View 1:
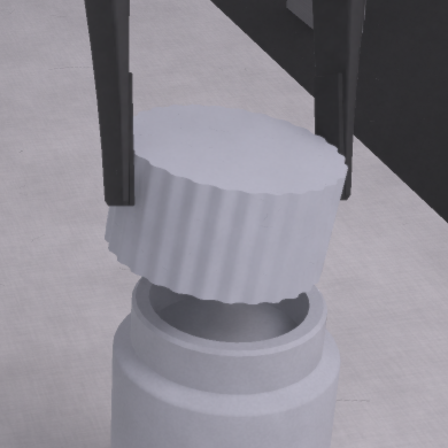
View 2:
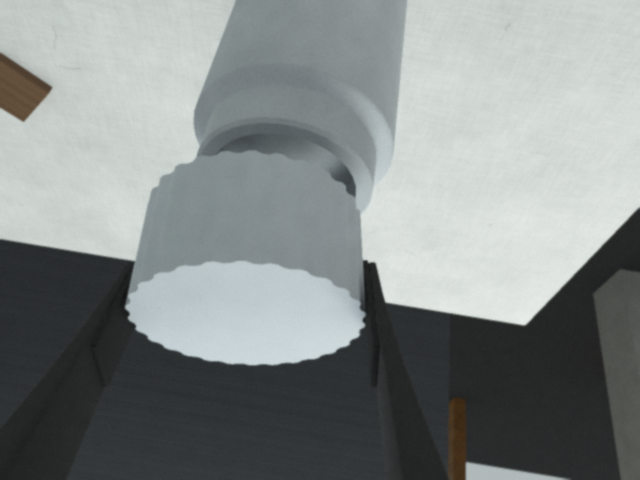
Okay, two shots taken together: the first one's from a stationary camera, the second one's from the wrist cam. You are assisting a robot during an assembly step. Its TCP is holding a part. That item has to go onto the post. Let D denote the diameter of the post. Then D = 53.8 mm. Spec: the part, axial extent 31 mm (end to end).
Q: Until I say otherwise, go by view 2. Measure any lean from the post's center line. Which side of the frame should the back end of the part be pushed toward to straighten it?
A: Left
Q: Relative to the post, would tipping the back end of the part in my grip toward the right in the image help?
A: No
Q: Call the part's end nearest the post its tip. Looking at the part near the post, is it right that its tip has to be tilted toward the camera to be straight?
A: Yes
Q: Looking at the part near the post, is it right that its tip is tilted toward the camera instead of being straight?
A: No
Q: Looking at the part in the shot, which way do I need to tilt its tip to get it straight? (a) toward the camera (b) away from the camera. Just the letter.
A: a
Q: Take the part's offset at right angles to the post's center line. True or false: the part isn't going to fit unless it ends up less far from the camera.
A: False
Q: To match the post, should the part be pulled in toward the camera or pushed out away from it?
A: Pushed out
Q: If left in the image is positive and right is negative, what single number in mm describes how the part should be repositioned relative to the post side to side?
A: -5 mm
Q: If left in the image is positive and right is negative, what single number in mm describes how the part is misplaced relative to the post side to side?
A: +5 mm
